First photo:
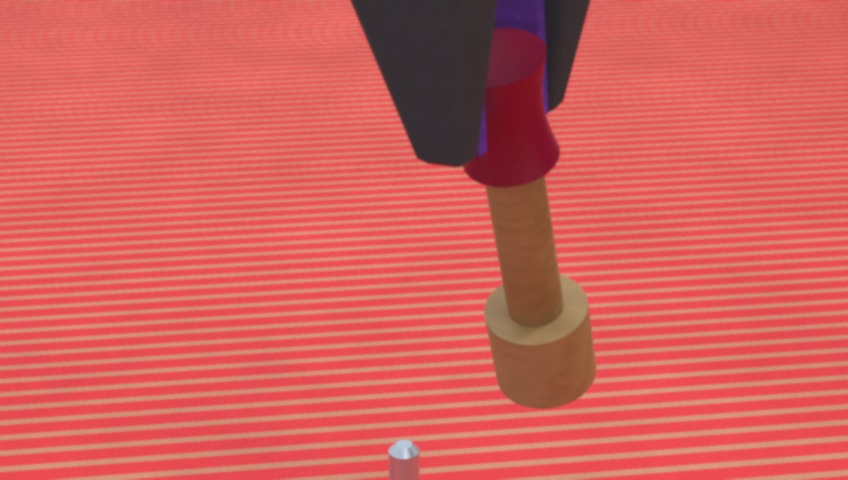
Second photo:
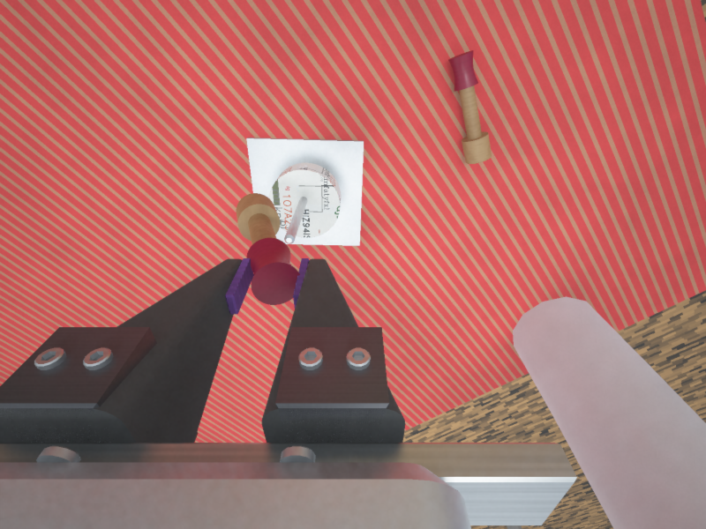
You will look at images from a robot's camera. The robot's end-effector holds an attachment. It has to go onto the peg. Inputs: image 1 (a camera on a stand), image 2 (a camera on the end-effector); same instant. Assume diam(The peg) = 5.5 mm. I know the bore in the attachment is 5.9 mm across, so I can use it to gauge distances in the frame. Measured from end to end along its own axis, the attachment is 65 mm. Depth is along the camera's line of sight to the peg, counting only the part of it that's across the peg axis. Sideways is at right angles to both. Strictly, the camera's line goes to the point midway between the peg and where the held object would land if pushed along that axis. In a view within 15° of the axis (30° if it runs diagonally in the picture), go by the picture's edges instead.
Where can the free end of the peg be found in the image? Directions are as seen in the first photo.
(403, 444)

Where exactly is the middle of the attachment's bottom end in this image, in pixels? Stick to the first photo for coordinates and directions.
(546, 372)

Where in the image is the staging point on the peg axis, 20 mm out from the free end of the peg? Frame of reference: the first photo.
(402, 343)

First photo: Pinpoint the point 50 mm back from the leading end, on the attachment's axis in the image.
(508, 138)

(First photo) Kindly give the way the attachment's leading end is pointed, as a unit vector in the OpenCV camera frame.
[0.17, 0.75, 0.64]

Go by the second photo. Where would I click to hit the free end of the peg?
(289, 240)

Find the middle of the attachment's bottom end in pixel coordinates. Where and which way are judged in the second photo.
(255, 211)

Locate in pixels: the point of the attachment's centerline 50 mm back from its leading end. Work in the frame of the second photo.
(270, 261)

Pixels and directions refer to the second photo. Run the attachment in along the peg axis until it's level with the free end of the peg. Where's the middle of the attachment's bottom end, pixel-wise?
(263, 199)

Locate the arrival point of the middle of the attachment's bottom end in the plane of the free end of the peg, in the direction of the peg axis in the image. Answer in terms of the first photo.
(543, 451)

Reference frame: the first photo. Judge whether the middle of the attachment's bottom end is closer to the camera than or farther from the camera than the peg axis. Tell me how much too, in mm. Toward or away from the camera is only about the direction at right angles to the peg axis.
closer, 2 mm

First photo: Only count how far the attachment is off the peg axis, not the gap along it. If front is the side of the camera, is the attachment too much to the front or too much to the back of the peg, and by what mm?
Too much to the front, 2 mm.

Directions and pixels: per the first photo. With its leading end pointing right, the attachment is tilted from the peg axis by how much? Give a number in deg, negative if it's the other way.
8.7

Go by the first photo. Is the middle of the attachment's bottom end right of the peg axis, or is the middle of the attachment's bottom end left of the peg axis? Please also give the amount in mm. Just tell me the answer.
right, 24 mm

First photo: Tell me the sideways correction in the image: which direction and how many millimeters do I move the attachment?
Left, 24 mm

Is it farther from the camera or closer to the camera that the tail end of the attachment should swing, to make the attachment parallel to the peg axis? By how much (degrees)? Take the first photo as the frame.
farther, 17.2°

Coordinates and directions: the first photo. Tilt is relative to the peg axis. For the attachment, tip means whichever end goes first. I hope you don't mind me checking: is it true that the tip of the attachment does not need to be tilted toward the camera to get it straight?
No

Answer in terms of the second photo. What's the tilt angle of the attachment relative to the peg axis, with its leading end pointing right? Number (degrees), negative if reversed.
-16.3

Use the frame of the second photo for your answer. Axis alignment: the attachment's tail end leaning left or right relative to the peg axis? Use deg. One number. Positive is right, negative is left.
16.3

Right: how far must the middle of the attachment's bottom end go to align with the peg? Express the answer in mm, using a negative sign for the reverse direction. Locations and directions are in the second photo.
20

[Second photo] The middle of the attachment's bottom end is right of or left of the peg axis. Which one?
left
